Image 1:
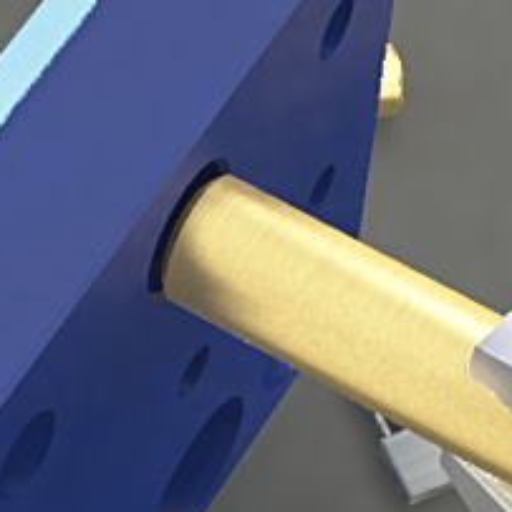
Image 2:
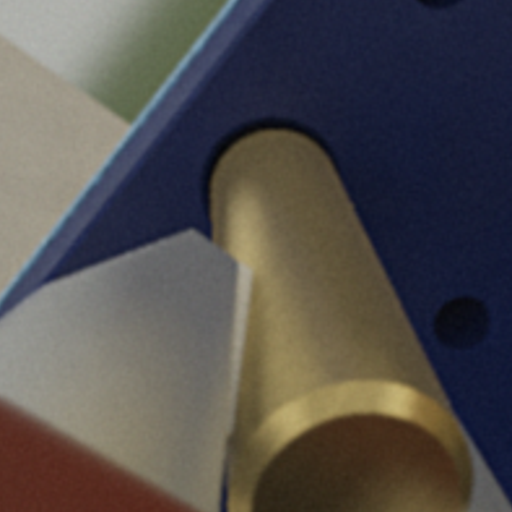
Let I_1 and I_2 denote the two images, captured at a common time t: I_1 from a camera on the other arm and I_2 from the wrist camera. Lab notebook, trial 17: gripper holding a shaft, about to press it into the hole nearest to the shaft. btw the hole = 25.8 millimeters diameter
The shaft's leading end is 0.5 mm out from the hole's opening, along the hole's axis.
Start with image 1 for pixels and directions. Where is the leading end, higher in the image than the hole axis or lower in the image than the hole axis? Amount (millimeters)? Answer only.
0.2 mm lower
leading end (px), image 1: (191, 234)
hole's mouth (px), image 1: (189, 231)
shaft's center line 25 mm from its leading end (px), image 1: (309, 296)
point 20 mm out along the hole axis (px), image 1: (283, 281)
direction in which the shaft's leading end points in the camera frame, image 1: [-0.85, -0.50, 0.19]
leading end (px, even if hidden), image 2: (273, 187)
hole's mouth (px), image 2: (271, 185)
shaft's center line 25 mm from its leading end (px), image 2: (286, 236)
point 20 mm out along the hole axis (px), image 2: (281, 223)
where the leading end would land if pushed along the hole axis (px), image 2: (273, 186)
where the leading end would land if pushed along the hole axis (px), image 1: (189, 232)
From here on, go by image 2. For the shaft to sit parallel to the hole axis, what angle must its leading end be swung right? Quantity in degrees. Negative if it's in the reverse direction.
-0.1
